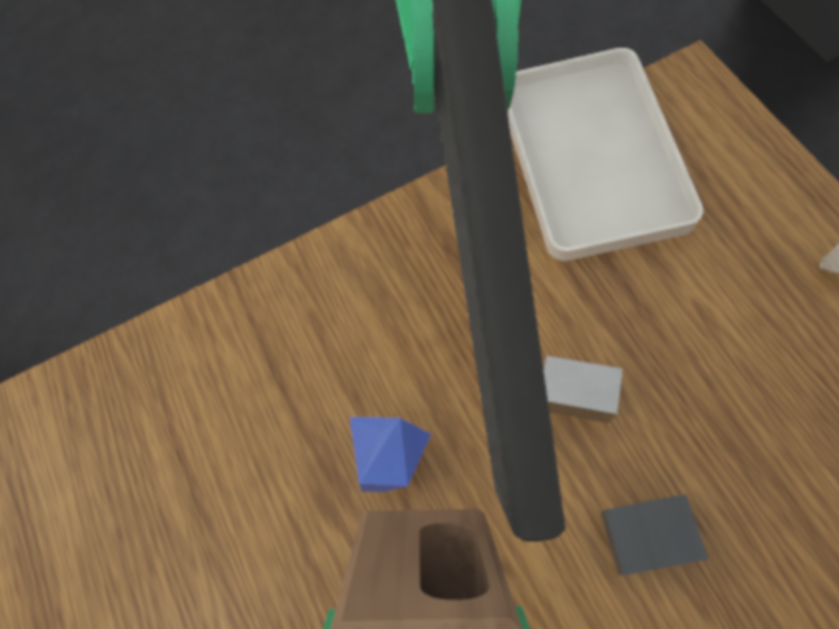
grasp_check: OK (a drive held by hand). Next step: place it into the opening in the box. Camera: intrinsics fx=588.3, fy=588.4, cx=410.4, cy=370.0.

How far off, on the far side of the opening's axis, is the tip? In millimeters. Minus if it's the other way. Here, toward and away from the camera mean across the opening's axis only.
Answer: 5.9

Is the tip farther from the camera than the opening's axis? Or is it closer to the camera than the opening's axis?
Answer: Farther

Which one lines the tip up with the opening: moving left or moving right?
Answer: Left

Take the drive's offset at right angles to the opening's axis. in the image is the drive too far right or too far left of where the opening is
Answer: too far right

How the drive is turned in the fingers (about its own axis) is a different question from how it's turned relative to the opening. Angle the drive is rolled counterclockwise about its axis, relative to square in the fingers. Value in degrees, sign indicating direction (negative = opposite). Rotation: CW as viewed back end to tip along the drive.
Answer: 0

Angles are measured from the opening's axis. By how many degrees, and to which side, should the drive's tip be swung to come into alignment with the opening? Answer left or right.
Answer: 8 degrees, left

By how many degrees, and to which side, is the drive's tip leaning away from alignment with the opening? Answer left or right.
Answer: 8 degrees, right

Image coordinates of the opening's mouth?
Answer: [450, 555]

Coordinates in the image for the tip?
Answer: [527, 510]

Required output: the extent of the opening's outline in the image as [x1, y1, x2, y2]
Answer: [419, 522, 488, 600]

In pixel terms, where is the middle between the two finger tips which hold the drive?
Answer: [463, 100]

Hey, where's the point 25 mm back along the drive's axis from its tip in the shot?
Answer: [510, 395]

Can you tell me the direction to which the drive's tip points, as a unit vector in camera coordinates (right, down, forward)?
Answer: [0.16, 0.98, 0.10]

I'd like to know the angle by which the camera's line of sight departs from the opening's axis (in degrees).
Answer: 66

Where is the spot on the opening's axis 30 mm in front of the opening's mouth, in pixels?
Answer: [447, 413]

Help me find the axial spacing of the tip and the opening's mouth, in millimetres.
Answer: 7.8

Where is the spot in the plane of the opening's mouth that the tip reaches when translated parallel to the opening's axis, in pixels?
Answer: [527, 545]

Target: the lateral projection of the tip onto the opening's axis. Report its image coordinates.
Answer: [449, 519]
